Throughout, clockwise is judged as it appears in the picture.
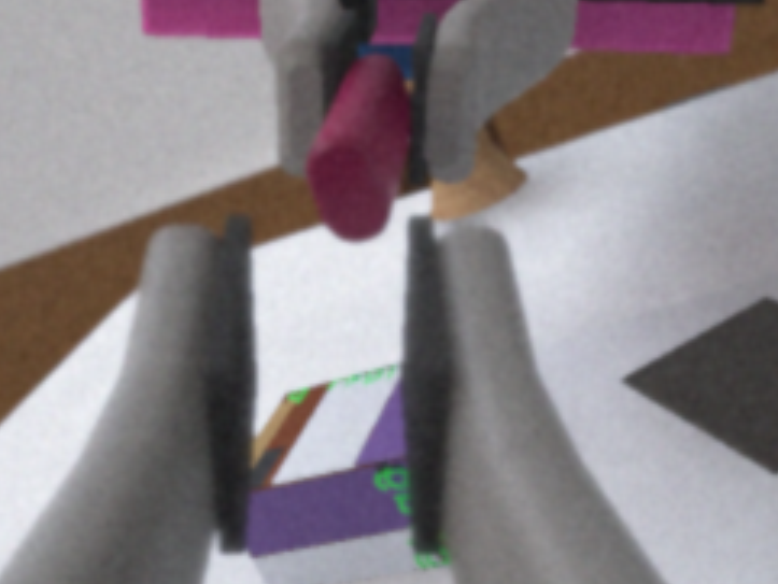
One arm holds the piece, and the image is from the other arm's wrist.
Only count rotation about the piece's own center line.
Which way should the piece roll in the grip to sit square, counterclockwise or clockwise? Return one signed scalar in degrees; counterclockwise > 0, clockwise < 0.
-19.1
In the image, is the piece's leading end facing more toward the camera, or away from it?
Toward
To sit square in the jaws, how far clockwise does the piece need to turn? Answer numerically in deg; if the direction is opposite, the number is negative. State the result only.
+19.1
